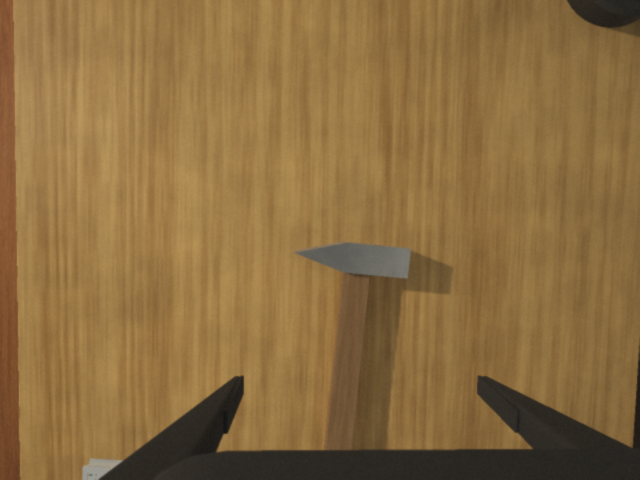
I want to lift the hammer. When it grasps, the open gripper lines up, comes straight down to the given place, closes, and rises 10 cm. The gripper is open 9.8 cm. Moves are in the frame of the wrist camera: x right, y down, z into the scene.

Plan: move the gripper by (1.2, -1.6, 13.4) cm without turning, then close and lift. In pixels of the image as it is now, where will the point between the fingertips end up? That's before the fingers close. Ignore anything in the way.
(356, 294)

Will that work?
No

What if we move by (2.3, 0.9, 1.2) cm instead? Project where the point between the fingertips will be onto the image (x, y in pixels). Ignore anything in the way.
(407, 393)

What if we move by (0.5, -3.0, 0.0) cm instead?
(372, 312)

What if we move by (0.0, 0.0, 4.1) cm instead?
(352, 352)

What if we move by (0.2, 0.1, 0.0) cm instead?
(366, 386)
